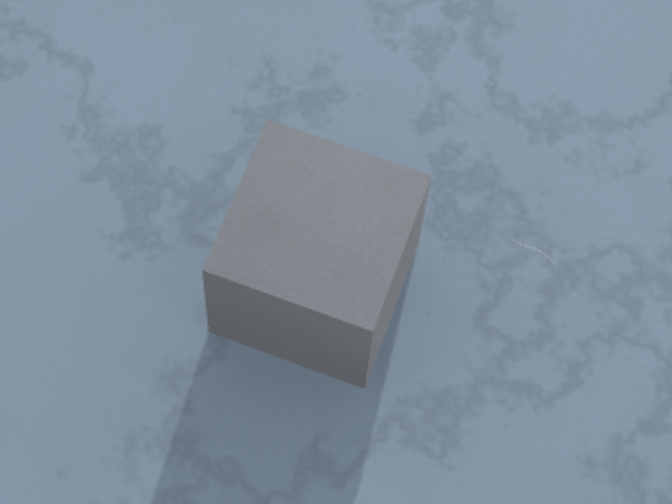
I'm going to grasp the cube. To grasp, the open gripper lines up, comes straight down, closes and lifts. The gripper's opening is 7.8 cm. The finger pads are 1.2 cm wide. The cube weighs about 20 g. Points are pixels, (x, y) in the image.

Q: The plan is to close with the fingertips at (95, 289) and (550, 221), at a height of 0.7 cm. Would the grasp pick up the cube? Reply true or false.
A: true
